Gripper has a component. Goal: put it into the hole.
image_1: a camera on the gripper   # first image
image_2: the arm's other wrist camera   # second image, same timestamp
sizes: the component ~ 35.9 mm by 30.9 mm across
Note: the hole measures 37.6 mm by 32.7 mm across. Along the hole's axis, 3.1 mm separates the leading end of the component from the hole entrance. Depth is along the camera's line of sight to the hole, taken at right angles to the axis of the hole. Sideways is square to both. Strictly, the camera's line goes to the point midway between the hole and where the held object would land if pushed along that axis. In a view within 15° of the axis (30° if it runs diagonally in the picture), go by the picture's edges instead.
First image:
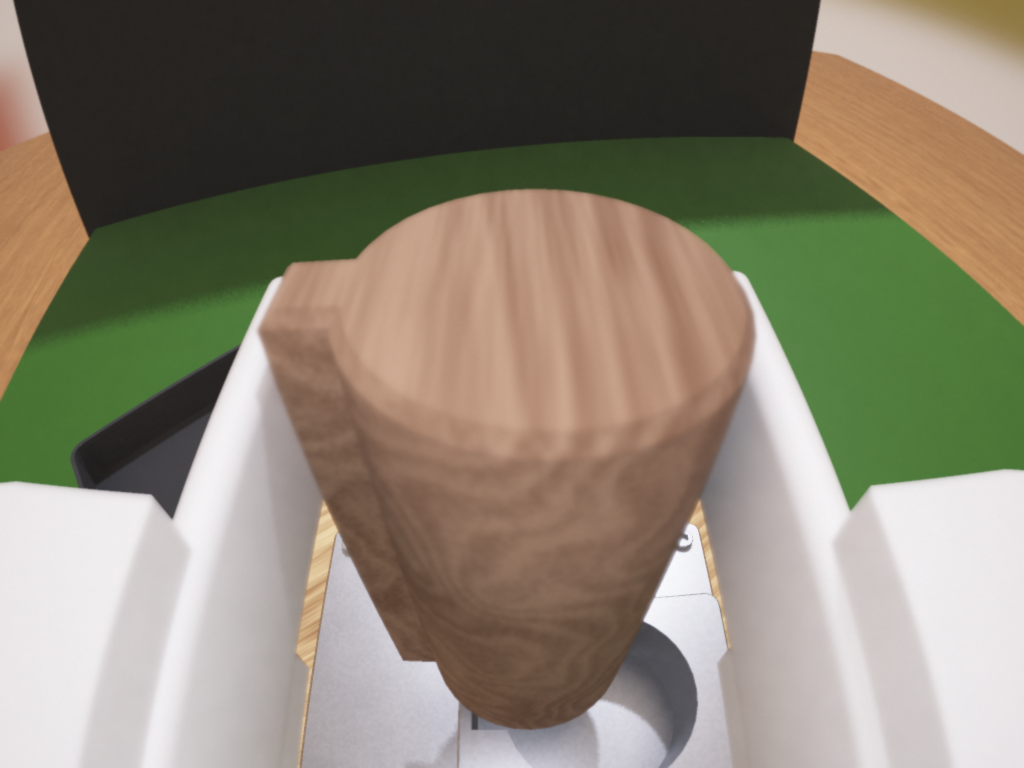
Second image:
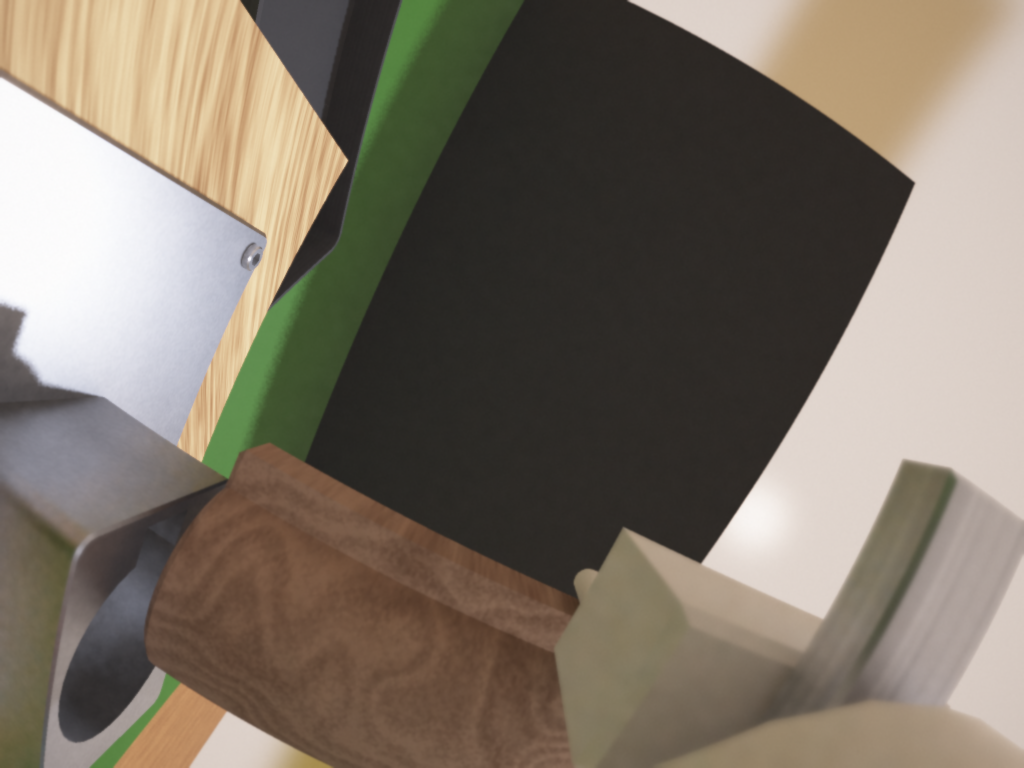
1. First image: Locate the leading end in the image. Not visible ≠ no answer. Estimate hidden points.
(528, 642)

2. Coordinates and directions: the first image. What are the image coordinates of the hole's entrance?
(601, 698)

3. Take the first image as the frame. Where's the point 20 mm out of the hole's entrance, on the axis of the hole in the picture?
(621, 661)

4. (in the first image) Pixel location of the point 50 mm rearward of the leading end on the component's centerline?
(537, 457)

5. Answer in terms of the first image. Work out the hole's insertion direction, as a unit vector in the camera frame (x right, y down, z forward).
[0.01, 0.71, 0.70]

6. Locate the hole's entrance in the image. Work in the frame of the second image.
(129, 646)

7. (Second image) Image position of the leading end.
(201, 569)

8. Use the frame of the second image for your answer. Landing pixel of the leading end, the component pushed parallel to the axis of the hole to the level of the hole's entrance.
(184, 557)

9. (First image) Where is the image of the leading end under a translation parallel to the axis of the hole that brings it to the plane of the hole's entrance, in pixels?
(528, 648)

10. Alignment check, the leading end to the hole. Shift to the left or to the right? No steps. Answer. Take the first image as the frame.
right

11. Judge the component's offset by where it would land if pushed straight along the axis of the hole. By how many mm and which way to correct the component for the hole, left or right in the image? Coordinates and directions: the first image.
14.1 mm right

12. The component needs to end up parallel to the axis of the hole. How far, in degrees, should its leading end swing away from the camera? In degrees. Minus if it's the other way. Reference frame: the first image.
0

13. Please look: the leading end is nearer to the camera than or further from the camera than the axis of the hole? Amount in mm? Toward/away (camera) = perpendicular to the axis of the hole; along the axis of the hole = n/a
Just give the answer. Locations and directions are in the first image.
further, 6.0 mm

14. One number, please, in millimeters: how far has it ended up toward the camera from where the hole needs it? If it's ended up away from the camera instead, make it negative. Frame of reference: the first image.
-6.0 mm

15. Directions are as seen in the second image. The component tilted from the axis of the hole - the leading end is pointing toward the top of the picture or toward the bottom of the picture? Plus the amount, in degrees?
0°
